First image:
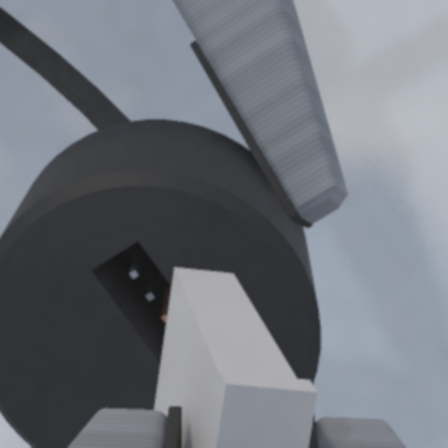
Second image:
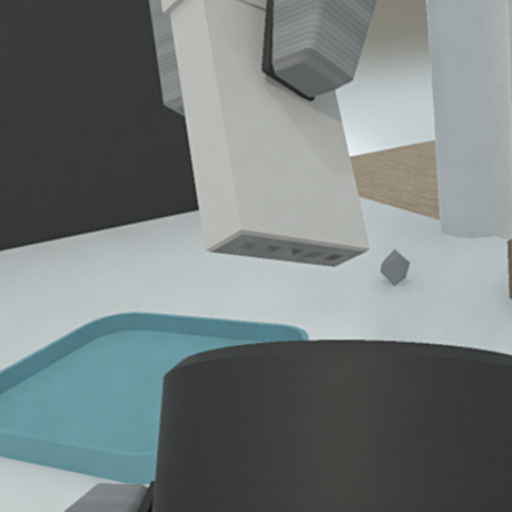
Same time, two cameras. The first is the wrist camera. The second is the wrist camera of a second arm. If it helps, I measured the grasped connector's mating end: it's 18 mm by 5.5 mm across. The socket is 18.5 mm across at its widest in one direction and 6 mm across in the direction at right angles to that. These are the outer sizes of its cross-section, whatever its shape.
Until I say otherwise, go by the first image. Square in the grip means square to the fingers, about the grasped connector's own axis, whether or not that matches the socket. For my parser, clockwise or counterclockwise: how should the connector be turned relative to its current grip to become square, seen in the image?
counterclockwise
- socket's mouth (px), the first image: x=165, y=324
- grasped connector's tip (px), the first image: x=189, y=363

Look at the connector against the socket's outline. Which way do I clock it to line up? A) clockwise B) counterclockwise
B

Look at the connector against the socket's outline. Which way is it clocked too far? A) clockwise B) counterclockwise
A
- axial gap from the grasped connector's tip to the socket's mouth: 12 mm
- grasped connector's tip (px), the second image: x=292, y=252

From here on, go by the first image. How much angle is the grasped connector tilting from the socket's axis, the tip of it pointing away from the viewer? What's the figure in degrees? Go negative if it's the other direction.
+7.7
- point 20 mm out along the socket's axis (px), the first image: x=150, y=427
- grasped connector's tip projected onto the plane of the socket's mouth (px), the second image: x=288, y=373

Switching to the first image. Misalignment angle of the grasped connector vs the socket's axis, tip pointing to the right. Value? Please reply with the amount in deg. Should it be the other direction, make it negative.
-9.2

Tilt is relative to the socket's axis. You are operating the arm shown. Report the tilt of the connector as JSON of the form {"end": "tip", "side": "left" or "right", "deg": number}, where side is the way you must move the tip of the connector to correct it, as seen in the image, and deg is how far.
{"end": "tip", "side": "right", "deg": 9.2}
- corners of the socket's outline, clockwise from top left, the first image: x=91, y=270, x=138, y=240, x=238, y=377, x=191, y=405
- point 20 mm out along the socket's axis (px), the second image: x=331, y=182
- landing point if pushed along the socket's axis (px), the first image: x=194, y=306

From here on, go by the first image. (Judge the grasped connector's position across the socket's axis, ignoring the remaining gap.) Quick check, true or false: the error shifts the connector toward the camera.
True

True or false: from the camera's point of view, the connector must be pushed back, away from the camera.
True
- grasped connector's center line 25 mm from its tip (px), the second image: x=253, y=42
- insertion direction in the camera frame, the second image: [-0.03, 0.95, -0.31]
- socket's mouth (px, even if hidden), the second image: x=327, y=374
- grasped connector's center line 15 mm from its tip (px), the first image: x=214, y=433
